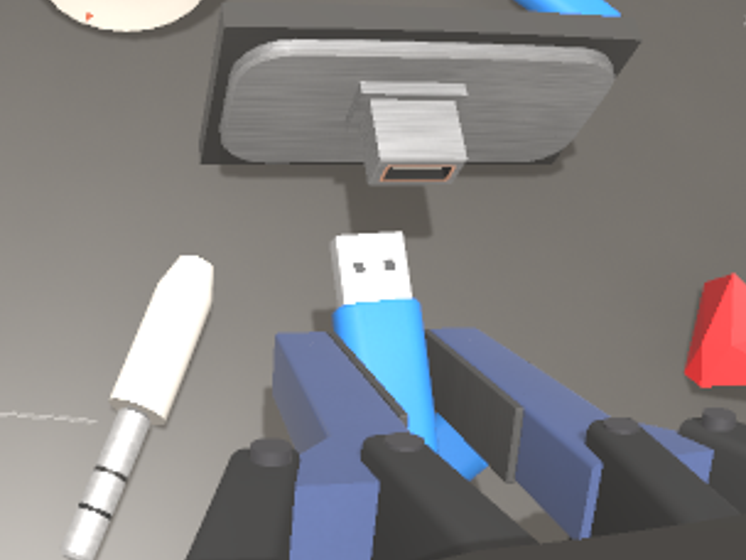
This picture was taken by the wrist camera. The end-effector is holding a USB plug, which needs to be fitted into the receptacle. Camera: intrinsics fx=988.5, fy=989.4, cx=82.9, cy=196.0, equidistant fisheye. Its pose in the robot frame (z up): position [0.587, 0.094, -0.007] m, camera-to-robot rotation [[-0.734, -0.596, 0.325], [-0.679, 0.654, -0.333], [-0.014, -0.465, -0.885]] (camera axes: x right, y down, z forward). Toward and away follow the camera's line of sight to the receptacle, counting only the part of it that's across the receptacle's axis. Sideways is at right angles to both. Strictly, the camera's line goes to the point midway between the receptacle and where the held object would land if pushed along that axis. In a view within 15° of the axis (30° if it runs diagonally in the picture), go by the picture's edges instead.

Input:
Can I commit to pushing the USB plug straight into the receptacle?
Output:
Not yet. Swing the USB plug's rear end 9° towards the camera, pivoting on its tip. Move the USB plug 10.9 mm right and 10.8 mm away from the camera. Then slide it straight in.
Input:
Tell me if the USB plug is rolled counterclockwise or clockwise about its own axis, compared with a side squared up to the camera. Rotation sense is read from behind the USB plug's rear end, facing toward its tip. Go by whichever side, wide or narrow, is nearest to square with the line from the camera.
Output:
Clockwise
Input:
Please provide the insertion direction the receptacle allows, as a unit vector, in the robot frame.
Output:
[0.68, -0.73, 0.00]
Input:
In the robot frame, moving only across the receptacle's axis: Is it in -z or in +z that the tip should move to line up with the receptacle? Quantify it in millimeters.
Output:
6.6 mm -z
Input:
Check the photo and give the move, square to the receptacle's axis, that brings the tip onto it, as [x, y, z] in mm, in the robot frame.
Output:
[-10.1, -9.4, -6.6]
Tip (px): x=365, y=236
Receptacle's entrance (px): x=417, y=173
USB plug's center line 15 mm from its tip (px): x=377, y=323
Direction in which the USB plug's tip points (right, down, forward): [-0.06, -0.94, 0.33]
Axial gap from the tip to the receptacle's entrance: 15.8 mm
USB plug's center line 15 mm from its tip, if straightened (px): x=376, y=320
